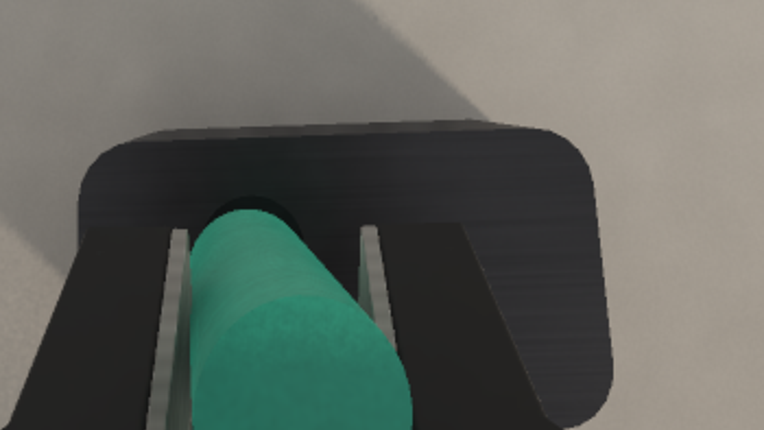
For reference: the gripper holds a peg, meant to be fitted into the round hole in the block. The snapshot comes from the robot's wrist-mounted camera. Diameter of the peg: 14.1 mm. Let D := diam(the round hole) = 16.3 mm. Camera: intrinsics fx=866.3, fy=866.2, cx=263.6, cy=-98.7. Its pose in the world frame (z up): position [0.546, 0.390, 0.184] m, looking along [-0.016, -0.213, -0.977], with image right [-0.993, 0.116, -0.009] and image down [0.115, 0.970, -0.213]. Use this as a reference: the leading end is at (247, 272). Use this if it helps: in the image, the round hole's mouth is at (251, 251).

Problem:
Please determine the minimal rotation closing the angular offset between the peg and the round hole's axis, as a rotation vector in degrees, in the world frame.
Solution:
[0, 6, 0]

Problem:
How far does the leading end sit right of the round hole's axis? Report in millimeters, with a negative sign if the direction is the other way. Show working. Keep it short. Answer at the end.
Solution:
Leading end at (247, 272), round hole at (251, 251)
Gap along the axis ≈ 32.1 mm
Pushed straight in, it lands at (253, 229)
Its miss has a component of 1.4 px right
Scale that way ≈ 6.49 px/mm
Offset = 1.4 / 6.49 = 0.2 mm
Answer: 0.2

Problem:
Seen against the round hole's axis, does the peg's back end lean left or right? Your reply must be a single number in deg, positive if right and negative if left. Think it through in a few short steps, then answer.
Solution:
Leading end at (247, 272)
30 mm back along its center line: (273, 337)
If it were straight, that would be at (237, 344)
The difference has a component of 35.9 px right
At about 11.84 px/mm, that's 35.9 / 11.84 = 3.0 mm
Its back end leans asin(3.0 / 30) = 6° that way, so its leading end points left
Answer: 6

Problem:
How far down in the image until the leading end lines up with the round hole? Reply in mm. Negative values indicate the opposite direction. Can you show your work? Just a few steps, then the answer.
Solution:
Leading end at (247, 272), round hole at (251, 251)
Gap along the axis ≈ 32.1 mm
Pushed straight in, it lands at (253, 229)
Its miss has a component of 21.8 px up in the image
Scale that way ≈ 6.88 px/mm
Offset = 21.8 / 6.88 = 3.2 mm
Answer: 3.2

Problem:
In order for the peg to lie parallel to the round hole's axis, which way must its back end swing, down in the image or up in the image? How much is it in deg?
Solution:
Down, 1°

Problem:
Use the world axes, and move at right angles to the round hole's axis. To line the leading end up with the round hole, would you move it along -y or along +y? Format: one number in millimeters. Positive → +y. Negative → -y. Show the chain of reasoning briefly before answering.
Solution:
Move right ≈ -0.2 mm, along [-0.99, 0.12, 0.00]
Move down in the image ≈ 3.2 mm, along [0.12, 0.99, 0.00]
y: -0.2 × 0.12 + 3.2 × 0.99 = 3.1 mm
Answer: 3.1

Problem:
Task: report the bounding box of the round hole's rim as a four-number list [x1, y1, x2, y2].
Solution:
[199, 195, 304, 308]

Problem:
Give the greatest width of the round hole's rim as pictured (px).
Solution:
113 px

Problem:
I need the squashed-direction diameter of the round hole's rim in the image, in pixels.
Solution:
105 px

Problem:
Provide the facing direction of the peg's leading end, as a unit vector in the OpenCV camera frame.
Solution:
[-0.09, 0.23, 0.97]

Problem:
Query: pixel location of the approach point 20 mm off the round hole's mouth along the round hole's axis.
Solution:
(248, 278)
